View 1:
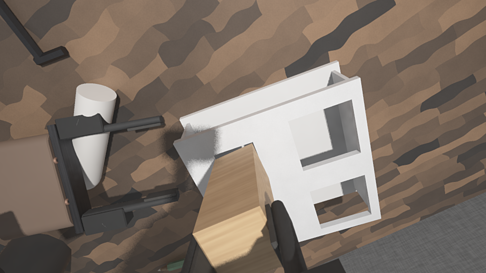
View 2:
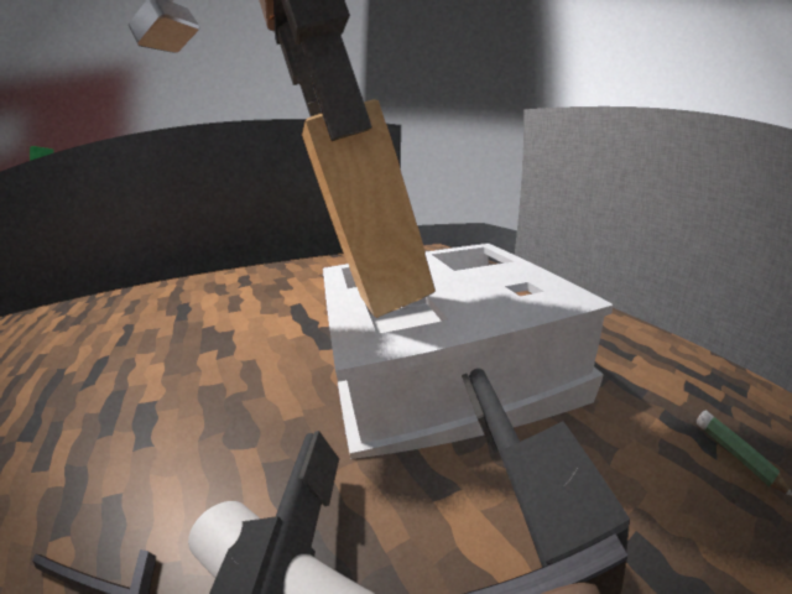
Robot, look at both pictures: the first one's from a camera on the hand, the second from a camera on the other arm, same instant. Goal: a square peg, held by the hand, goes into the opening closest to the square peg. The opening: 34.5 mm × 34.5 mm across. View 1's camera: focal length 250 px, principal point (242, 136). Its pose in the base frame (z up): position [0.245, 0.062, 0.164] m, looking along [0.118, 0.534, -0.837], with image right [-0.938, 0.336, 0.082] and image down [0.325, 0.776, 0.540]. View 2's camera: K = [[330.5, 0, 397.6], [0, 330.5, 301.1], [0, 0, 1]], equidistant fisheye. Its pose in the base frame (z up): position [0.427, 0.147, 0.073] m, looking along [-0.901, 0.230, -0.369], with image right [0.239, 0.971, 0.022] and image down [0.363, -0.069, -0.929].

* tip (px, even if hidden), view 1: (242, 168)
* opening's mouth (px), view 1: (239, 166)
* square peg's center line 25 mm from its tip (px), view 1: (242, 182)
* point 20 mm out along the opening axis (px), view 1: (240, 181)
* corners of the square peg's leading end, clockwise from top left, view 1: (217, 159), (251, 144), (266, 176), (233, 190)
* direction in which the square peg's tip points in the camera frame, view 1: [0.00, -0.26, 0.97]
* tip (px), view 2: (396, 296)
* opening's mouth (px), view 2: (403, 311)
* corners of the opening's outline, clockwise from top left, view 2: (365, 305), (425, 294), (448, 319), (376, 333)
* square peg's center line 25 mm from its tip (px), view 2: (381, 250)
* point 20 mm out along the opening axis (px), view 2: (400, 274)
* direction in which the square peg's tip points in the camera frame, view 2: [0.29, 0.87, 0.40]
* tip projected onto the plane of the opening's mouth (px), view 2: (397, 310)
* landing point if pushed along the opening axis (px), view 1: (241, 162)
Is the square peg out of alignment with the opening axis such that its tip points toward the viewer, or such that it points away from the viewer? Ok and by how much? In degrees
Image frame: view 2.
1° away
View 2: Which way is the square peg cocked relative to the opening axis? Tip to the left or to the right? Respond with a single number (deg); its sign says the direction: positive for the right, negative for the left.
12
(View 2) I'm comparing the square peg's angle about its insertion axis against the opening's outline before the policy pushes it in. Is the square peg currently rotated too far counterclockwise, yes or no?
Yes.
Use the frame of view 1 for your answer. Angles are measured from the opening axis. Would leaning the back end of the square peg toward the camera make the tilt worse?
Yes
